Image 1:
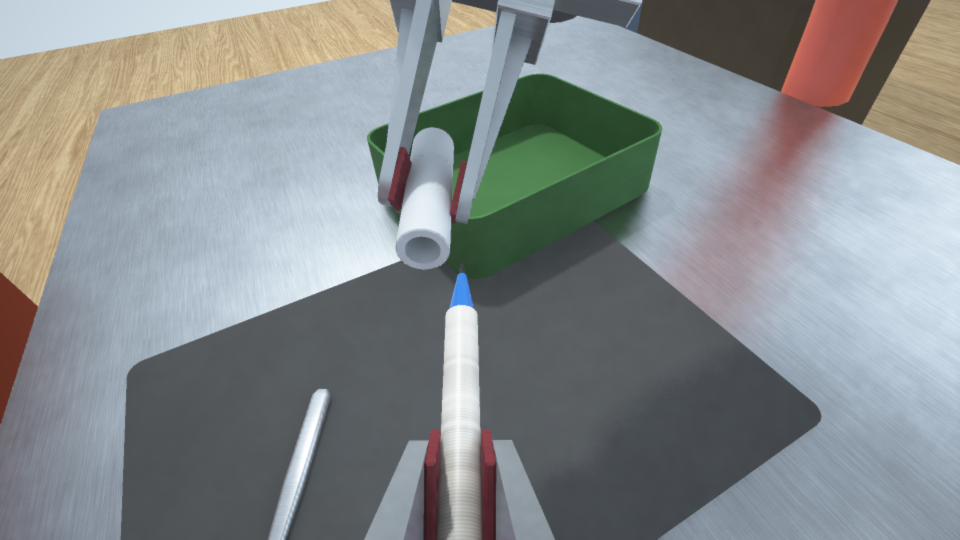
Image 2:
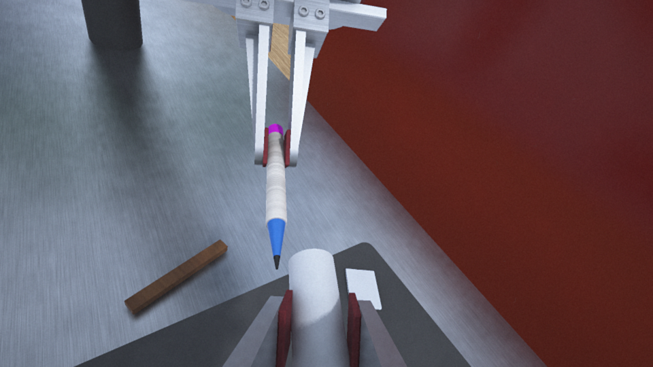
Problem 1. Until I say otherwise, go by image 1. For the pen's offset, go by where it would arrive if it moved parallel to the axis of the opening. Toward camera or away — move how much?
4 mm toward the camera.
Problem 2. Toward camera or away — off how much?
4 mm away from the camera.
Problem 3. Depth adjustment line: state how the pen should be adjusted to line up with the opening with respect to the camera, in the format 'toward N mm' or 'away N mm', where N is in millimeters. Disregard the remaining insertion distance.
toward 4 mm
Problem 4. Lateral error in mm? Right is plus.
12 mm
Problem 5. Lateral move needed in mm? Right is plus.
-12 mm
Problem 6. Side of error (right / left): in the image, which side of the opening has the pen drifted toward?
Right
